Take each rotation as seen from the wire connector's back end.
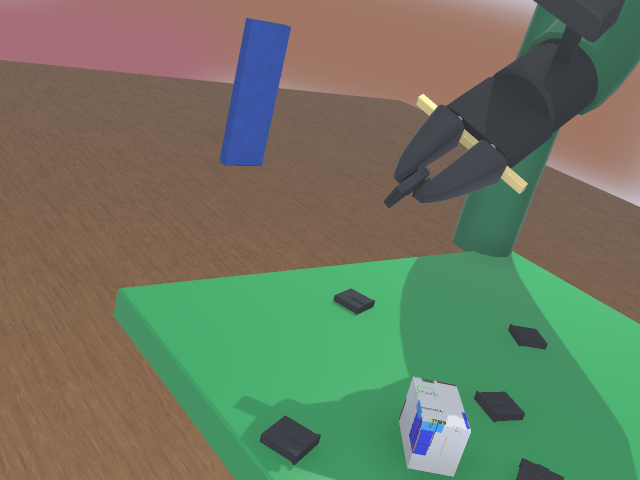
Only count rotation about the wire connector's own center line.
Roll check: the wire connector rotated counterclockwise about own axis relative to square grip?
Yes
